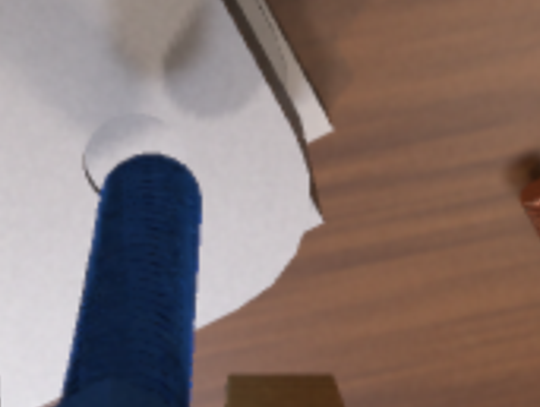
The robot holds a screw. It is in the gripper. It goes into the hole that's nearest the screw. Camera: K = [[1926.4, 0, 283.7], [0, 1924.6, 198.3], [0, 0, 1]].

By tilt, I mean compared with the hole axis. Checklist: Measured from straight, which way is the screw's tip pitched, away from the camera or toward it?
The tip is pitched 2° toward the camera.
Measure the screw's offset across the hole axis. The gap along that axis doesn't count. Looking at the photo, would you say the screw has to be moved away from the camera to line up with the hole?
Yes
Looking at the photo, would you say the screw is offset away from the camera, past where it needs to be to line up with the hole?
No
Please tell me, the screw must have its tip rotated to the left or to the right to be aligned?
To the left.
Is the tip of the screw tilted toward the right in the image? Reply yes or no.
yes
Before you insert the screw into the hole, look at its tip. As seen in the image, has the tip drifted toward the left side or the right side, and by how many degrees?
The right side, 2 degrees
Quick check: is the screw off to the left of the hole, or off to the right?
It's off to the right.
